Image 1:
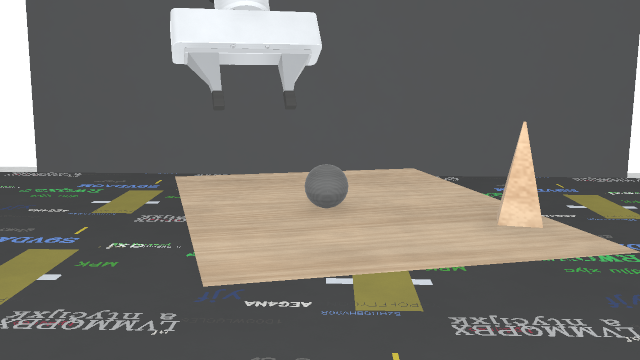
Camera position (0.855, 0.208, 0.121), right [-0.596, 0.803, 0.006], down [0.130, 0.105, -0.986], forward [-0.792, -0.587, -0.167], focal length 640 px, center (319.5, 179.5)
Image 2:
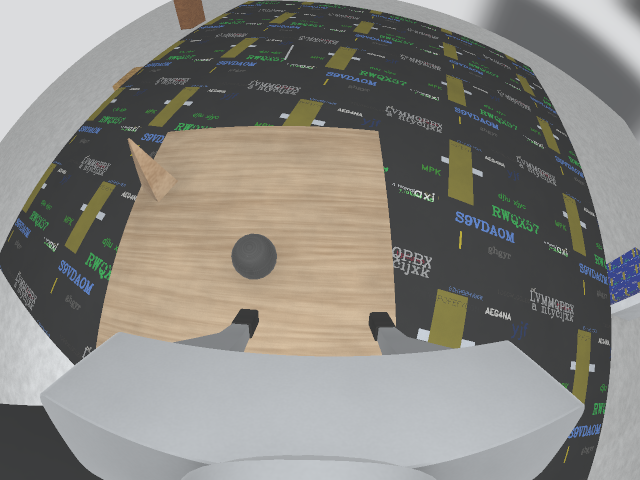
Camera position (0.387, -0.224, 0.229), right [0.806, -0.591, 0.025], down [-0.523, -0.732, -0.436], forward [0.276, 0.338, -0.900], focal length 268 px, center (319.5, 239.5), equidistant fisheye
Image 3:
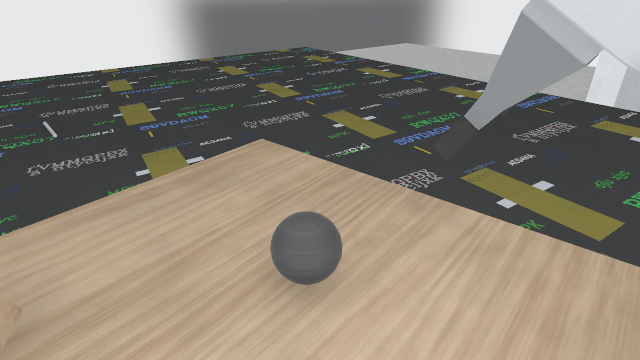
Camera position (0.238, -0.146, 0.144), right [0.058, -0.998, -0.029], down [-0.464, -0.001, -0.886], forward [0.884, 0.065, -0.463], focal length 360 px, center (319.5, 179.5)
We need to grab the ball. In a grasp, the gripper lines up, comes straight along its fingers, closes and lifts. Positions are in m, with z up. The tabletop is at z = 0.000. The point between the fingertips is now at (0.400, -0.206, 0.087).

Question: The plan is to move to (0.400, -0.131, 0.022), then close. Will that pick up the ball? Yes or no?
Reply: Yes

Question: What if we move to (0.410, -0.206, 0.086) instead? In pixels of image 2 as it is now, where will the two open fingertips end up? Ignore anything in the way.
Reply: (274, 306) and (382, 308)

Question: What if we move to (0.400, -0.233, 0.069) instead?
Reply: (290, 358) and (390, 358)
